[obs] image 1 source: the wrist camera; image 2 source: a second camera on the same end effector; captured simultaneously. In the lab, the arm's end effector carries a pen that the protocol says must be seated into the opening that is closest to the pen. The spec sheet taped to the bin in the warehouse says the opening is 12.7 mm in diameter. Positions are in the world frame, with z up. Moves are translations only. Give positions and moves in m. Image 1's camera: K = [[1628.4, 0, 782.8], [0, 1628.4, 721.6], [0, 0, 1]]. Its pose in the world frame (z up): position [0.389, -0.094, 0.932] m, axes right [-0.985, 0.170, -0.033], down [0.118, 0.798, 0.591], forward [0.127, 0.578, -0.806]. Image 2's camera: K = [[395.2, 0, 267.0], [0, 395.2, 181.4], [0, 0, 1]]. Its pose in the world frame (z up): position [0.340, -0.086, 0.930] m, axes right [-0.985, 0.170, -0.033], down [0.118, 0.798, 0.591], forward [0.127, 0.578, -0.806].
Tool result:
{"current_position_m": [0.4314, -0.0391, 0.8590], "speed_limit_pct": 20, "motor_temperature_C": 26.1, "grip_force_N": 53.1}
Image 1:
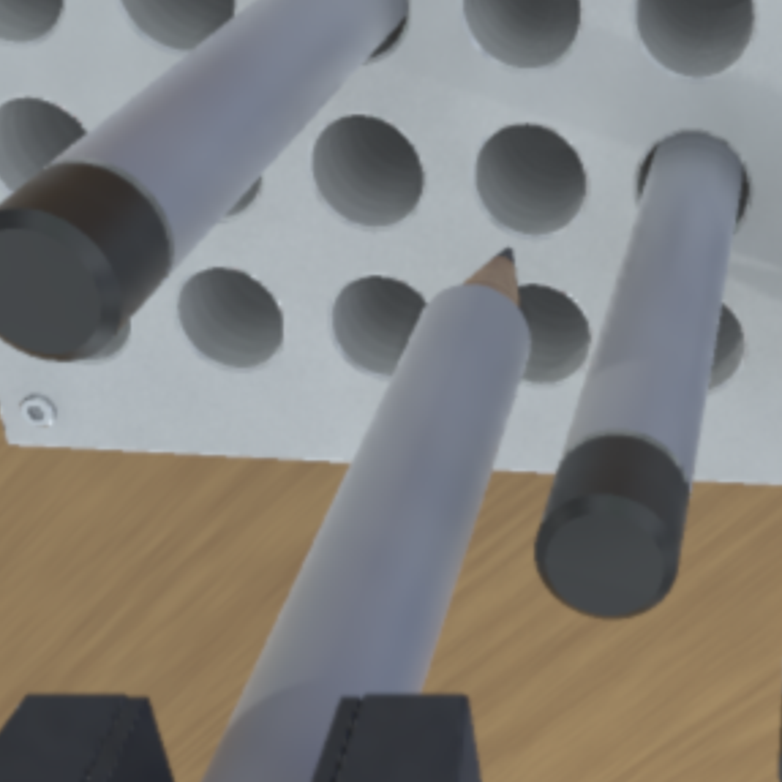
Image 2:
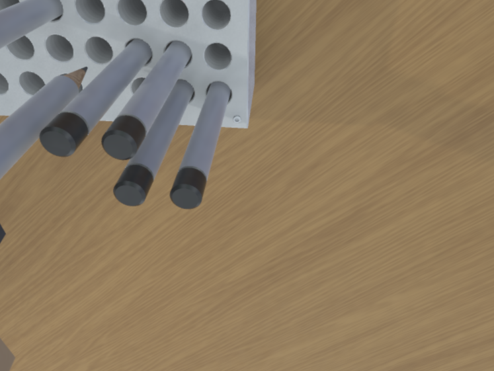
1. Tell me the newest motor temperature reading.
26.1 C
